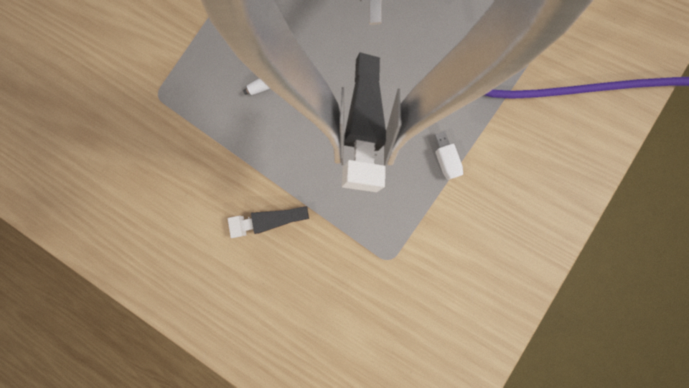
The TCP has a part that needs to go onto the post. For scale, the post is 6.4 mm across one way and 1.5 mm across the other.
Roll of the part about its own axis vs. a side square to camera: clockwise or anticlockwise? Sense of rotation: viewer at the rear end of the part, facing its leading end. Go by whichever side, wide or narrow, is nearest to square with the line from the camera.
clockwise
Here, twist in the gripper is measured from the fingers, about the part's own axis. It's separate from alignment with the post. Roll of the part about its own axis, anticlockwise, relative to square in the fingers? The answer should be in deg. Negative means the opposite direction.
-17
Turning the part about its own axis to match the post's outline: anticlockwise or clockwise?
anticlockwise
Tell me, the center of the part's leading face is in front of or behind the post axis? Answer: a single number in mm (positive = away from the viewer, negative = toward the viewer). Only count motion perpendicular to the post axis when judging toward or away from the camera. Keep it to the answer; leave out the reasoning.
+0.7
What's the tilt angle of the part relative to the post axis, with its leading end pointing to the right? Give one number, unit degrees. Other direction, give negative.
+1
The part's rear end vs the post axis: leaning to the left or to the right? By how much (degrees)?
left, 1°
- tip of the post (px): [375, 23]
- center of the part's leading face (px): [367, 58]
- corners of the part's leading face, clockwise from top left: [359, 51], [380, 57], [375, 64], [355, 59]
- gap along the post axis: 20.8 mm
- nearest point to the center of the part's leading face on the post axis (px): [374, 57]
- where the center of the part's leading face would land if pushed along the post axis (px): [368, 24]
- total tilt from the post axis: 1°
